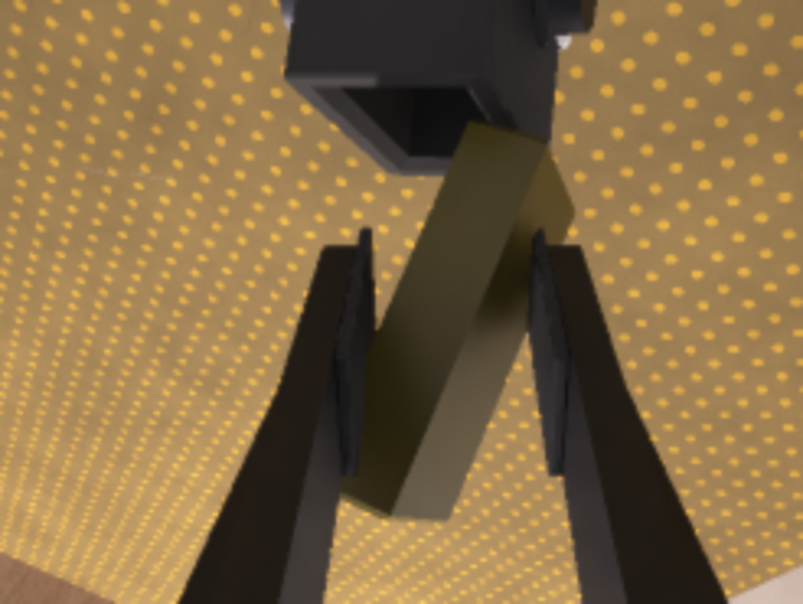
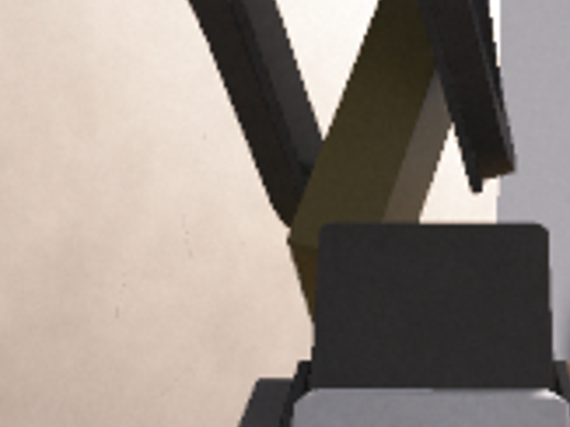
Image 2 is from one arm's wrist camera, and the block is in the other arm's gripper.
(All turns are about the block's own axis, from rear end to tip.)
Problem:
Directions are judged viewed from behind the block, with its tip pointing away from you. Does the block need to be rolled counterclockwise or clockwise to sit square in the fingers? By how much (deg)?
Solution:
16° clockwise
